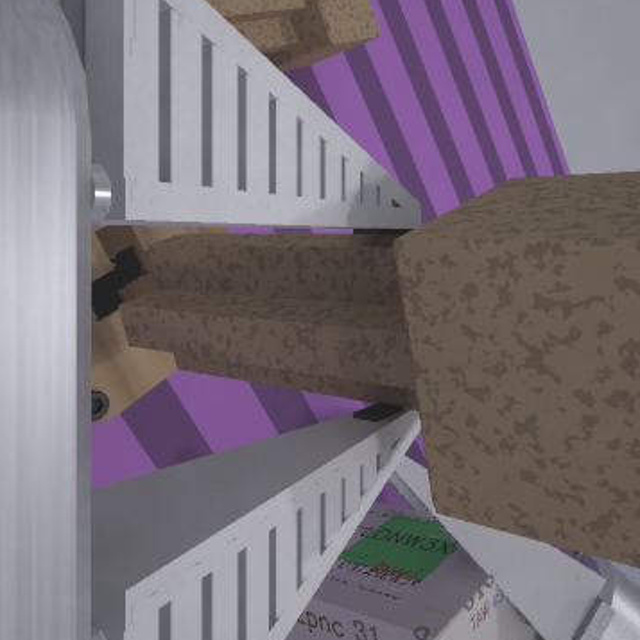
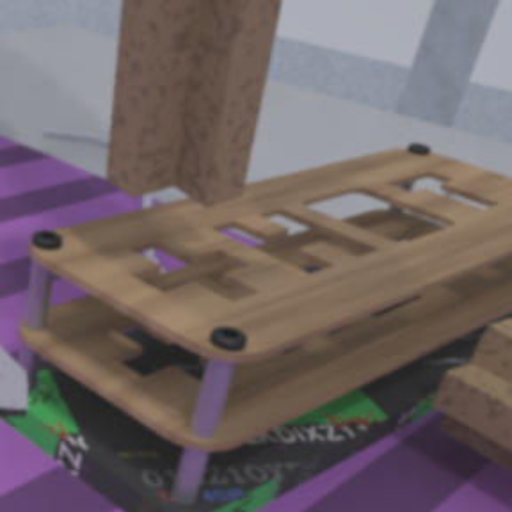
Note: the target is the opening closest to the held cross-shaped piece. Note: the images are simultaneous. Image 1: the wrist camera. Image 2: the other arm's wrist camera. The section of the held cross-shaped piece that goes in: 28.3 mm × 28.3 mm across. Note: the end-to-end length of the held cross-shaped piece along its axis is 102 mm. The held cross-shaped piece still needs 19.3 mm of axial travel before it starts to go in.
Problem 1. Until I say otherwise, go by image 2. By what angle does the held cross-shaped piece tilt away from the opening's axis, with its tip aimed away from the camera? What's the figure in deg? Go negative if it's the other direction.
8.2
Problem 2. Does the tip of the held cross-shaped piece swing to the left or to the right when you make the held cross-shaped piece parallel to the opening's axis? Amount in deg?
left, 3.7°
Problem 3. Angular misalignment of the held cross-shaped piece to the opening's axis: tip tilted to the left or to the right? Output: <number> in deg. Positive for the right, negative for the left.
3.7
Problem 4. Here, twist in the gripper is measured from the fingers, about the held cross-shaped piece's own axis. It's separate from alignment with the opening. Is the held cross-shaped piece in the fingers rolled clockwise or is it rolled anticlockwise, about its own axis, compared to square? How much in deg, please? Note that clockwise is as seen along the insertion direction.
anticlockwise, 15.6°
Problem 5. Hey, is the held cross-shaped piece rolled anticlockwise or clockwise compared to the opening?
clockwise
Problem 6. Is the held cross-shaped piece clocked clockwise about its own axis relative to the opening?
yes
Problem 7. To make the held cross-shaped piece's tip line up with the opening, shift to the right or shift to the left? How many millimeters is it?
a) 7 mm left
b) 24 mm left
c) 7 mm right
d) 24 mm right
c
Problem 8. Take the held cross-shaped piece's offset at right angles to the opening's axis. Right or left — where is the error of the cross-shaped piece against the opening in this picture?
Left
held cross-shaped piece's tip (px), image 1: [177, 301]
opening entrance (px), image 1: [138, 276]
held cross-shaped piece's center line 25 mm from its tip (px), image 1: [260, 308]
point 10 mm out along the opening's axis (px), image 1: [161, 273]
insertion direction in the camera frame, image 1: [-0.77, 0.12, 0.62]
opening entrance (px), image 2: [192, 269]
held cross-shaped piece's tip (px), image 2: [177, 174]
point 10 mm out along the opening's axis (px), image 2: [203, 224]
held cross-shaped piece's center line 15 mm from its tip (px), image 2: [188, 99]
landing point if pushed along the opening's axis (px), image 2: [157, 264]
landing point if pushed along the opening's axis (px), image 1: [130, 306]
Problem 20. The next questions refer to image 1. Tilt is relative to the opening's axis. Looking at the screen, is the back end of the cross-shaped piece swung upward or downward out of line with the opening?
downward
